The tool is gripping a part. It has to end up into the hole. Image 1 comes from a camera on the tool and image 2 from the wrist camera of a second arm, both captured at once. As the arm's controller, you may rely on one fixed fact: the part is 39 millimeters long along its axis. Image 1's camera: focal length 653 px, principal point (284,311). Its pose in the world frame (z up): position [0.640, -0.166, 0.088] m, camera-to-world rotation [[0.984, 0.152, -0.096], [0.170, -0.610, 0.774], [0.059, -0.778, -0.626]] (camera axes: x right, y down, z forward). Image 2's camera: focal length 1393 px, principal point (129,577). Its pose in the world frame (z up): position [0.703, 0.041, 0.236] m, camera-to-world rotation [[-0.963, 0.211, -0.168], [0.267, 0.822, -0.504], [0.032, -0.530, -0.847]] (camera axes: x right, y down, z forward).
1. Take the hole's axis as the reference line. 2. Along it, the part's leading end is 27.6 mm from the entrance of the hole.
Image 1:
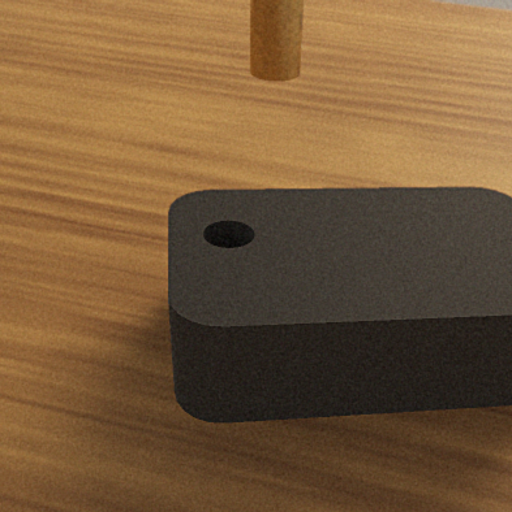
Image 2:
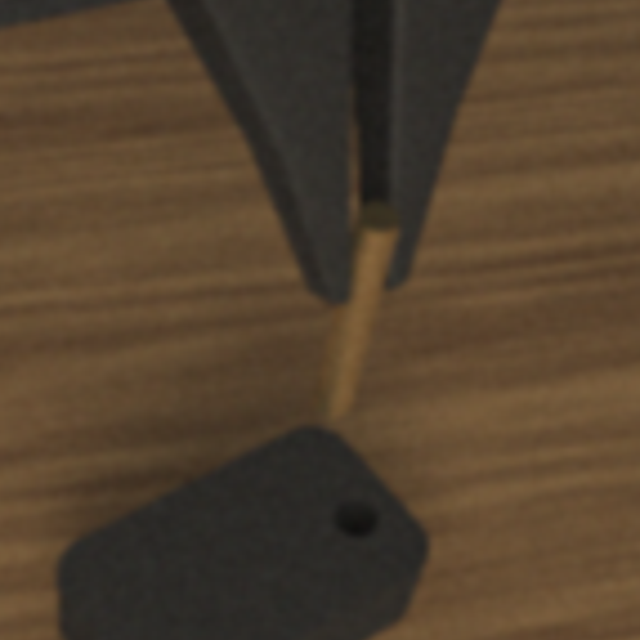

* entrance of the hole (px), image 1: (229,233)
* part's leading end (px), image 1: (275,72)
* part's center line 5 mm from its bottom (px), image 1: (276,28)
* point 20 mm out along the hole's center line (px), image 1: (229,108)
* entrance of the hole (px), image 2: (355,518)
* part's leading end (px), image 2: (332,403)
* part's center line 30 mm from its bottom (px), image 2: (366,266)
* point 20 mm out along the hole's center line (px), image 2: (376,450)
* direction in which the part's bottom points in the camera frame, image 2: [-0.04, 0.55, 0.83]
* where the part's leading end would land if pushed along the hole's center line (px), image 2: (308,501)
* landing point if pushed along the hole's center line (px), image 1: (265,260)
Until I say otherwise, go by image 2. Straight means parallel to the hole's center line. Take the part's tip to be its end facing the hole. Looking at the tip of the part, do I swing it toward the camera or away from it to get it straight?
Away
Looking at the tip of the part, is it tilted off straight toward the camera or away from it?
Toward
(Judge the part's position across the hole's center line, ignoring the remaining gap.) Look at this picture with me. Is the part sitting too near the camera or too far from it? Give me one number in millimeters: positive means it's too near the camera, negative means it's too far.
-1.1 mm
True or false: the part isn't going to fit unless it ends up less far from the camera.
True
